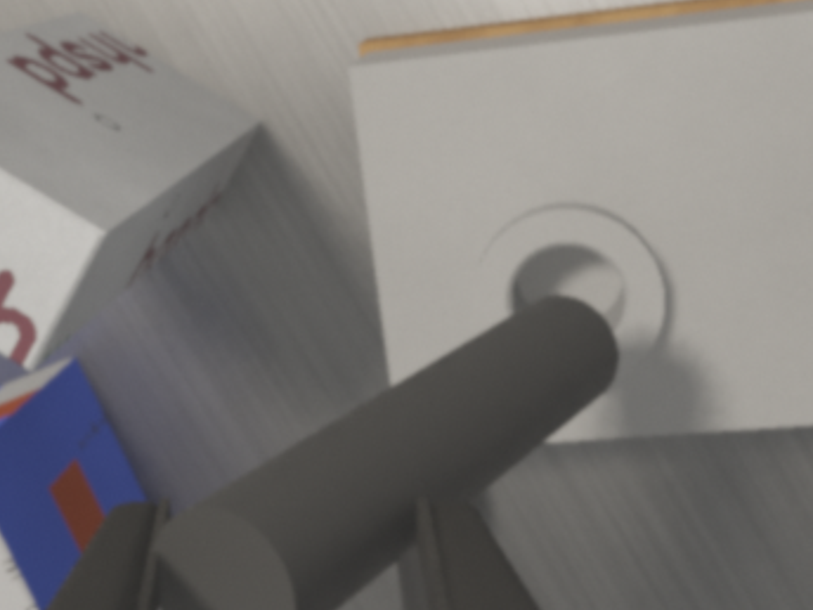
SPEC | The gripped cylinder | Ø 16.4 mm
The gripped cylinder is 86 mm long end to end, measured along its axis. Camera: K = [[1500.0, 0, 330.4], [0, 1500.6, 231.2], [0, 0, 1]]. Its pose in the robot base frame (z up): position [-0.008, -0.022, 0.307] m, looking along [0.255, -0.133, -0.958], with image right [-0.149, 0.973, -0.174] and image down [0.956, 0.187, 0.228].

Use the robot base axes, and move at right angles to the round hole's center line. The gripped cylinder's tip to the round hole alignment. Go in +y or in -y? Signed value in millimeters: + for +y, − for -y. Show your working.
Move right ≈ -0.1 mm, along [-0.11, 0.99, 0.00]
Move away from the camera ≈ 2.3 mm, along [0.99, 0.11, 0.00]
y: -0.1 × 0.99 + 2.3 × 0.11 = 0.2 mm
Answer: 0.2
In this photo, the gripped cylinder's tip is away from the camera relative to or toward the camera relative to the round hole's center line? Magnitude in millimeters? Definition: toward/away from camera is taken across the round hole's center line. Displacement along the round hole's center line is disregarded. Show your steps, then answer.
Tip at x=563, y=350, round hole at x=567, y=301
Gap along the axis ≈ 33.6 mm
Pushed straight in, it lands at x=569, y=288
Its miss has a component of 13.5 px toward the camera
Scale that way ≈ 5.9 px/mm
Offset = 13.5 / 5.9 = 2.3 mm
Answer: 2.3 mm toward
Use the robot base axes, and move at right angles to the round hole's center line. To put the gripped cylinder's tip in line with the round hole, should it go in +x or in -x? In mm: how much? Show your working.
Move right ≈ -0.1 mm, along [-0.11, 0.99, 0.00]
Move away from the camera ≈ 2.3 mm, along [0.99, 0.11, 0.00]
x: -0.1 × -0.11 + 2.3 × 0.99 = 2.3 mm
Answer: 2.3 mm +x
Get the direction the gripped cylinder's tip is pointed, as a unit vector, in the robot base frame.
[-0.05, 0.34, -0.94]
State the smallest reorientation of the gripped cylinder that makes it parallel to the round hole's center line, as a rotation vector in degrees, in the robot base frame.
[-20, -3, 0]
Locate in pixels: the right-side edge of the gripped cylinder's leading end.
x=618, y=362
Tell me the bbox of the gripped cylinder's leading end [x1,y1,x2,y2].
[510, 295, 618, 405]
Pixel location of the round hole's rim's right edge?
x=624, y=306
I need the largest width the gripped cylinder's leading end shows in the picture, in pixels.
116
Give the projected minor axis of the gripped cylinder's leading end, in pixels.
102
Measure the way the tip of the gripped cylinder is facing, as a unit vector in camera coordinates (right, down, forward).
[0.50, -0.19, 0.84]
